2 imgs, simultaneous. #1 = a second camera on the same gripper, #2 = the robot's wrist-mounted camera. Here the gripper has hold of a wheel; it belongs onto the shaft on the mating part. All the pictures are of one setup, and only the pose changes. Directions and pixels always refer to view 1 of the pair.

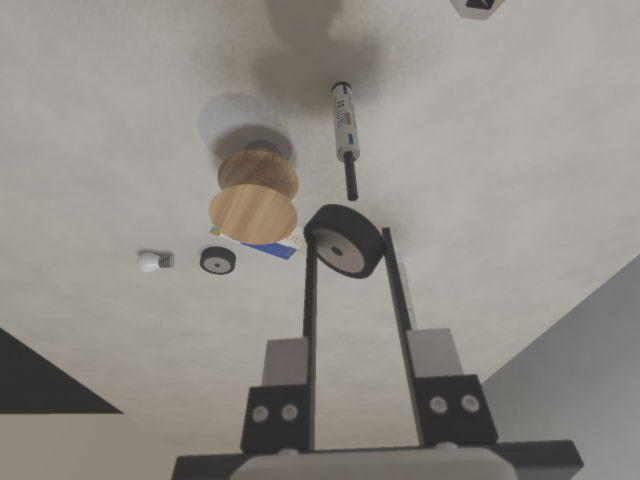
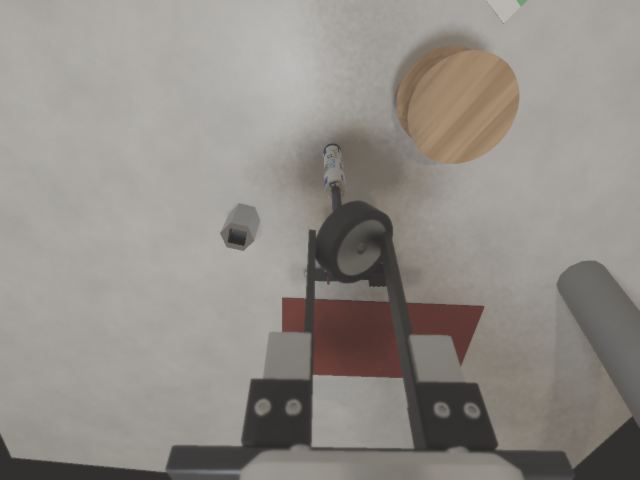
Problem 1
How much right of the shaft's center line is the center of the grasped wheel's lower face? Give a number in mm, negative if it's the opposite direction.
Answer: -2.7

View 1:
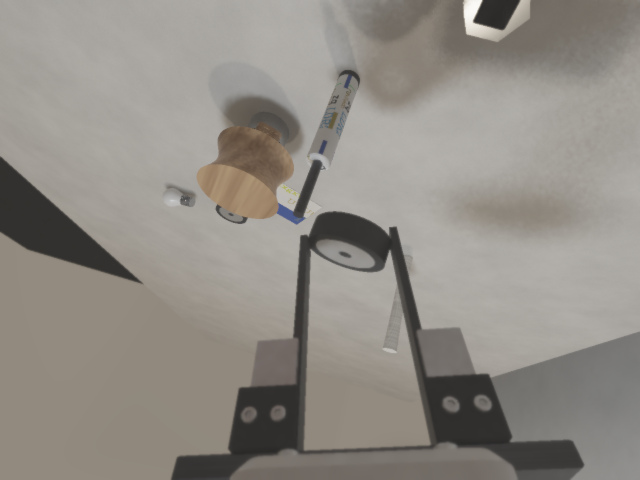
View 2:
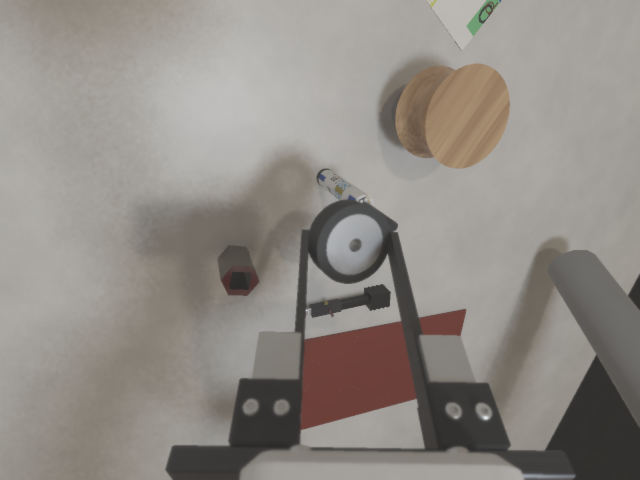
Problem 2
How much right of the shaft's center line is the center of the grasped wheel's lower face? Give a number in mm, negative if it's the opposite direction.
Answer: 26.5
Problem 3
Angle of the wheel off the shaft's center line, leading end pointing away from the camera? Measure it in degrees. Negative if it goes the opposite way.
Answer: -7
